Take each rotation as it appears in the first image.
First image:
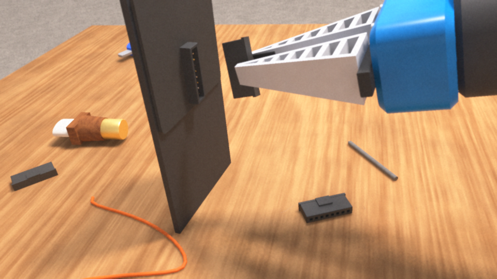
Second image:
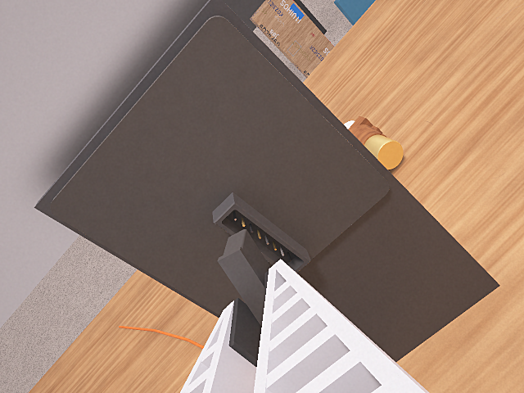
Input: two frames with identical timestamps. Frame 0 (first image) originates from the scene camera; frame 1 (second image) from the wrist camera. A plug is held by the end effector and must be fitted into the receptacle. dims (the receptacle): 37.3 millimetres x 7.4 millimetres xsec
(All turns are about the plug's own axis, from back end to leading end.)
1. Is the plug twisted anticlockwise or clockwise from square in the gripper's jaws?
Clockwise
